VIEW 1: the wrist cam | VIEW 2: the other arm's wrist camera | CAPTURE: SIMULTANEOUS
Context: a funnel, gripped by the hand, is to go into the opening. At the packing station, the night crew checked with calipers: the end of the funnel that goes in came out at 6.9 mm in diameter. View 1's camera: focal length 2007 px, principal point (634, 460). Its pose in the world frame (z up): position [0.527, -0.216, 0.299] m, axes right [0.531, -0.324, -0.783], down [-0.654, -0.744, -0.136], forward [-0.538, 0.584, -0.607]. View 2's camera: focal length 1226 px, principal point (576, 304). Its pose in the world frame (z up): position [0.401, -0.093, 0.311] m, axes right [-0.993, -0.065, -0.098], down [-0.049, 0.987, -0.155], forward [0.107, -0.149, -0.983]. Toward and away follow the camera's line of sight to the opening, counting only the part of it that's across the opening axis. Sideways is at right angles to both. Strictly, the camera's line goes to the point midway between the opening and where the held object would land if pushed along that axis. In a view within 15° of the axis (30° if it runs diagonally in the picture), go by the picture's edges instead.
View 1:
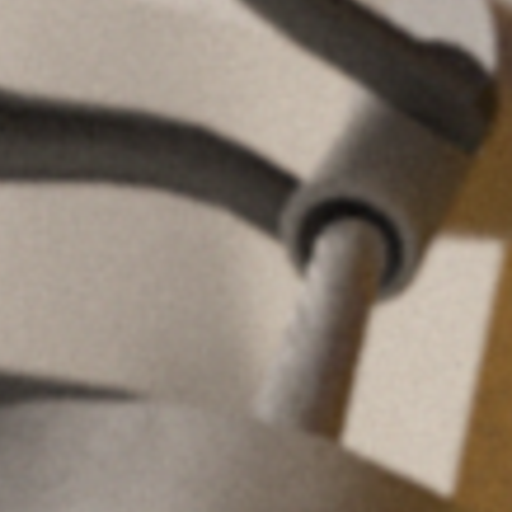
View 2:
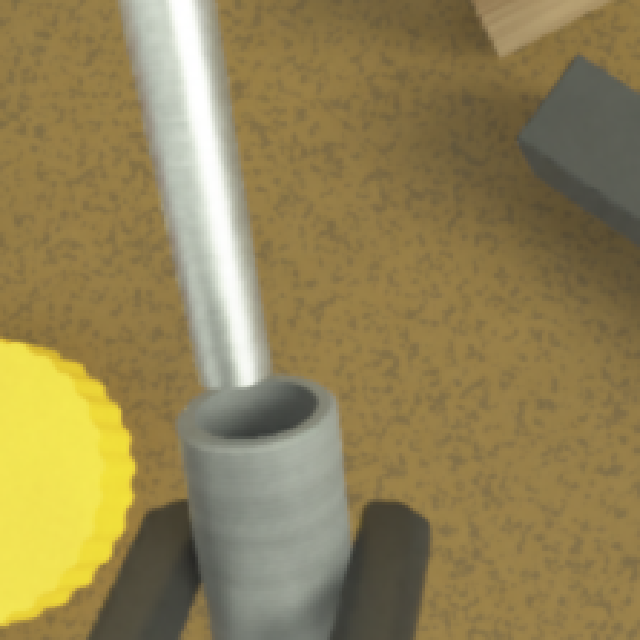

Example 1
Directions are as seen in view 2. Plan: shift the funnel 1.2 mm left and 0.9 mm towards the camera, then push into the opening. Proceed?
Not yet. That move goes the wrong way. Tilt the funnel's back end 2° right and 7° towards the camera, pivoting on its tip. Move the funnel 1.2 mm right and 0.9 mm towards the camera. Then guide it straight in.
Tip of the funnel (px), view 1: (352, 250)
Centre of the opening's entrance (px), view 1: (350, 246)
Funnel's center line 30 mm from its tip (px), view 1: (293, 442)
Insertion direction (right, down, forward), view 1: [0.15, -0.54, 0.83]
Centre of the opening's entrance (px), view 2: (256, 408)
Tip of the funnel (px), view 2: (235, 376)
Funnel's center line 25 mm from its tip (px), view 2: (175, 48)
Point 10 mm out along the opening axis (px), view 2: (241, 291)
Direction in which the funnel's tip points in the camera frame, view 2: [0.09, 0.95, 0.31]
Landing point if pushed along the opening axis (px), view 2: (240, 406)
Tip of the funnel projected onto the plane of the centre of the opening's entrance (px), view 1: (361, 235)
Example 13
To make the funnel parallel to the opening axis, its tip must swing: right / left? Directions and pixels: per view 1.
Right
